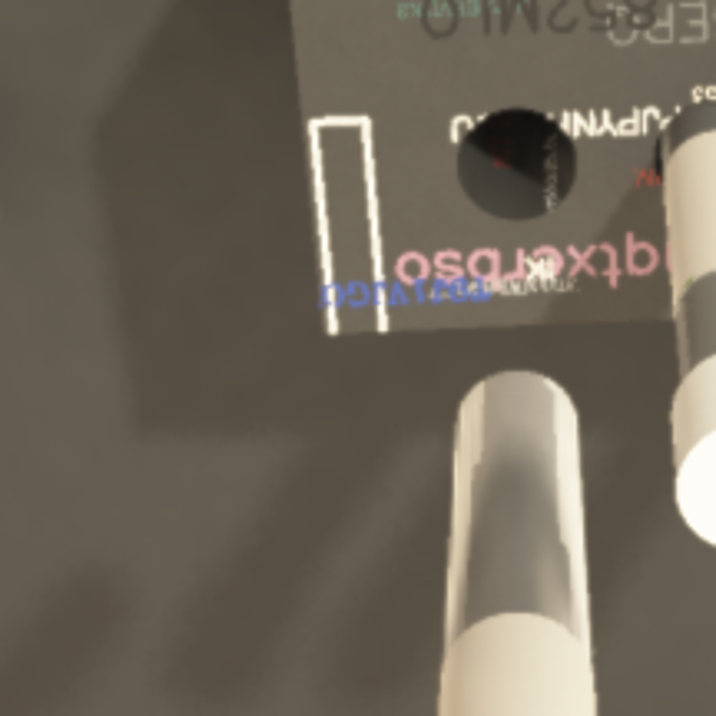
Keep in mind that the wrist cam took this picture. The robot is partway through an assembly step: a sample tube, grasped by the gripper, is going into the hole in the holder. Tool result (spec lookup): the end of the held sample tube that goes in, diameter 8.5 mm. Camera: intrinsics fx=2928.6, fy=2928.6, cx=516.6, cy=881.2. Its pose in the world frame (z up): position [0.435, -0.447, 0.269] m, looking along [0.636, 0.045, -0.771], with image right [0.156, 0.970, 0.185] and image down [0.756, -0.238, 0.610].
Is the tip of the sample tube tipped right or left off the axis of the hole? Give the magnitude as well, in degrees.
0°
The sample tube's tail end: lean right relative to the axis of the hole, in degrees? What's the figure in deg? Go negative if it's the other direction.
0
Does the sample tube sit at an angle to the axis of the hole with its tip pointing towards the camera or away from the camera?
Away
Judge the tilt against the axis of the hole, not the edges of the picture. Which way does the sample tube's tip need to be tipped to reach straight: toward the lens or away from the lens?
Toward the lens, by 12°.
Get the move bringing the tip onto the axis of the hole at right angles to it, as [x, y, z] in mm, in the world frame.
[0.1, -0.1, 0.0]
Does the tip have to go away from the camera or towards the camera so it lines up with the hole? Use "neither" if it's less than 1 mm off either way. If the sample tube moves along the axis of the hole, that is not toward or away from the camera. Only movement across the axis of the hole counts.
neither
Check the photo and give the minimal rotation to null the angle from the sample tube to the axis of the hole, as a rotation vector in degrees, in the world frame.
[2, 11, 2]
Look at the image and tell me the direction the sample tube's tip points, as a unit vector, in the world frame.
[0.22, 0.15, -0.96]
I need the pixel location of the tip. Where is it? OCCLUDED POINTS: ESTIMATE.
(517,424)
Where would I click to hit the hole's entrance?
(517,165)
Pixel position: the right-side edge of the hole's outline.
(577,165)
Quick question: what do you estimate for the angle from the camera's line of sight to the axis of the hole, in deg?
25°
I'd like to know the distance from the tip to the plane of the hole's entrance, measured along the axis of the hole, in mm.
41.7 mm
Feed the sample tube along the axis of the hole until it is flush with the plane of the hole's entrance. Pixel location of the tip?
(518,163)
